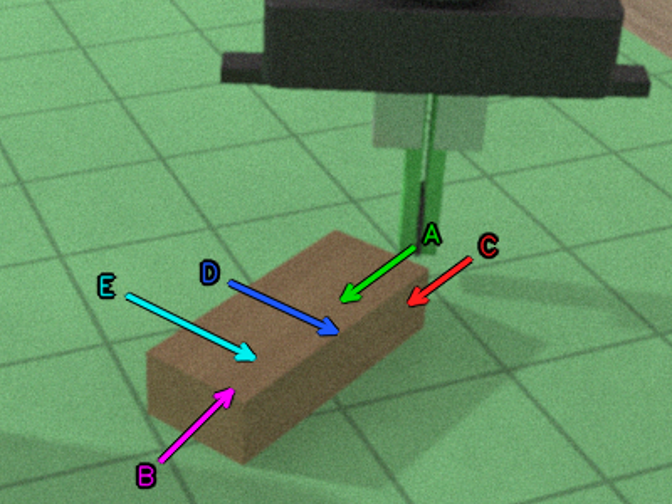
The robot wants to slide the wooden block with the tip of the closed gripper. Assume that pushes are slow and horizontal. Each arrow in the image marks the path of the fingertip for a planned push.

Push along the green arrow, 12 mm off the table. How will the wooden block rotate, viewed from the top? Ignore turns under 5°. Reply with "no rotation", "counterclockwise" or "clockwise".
no rotation
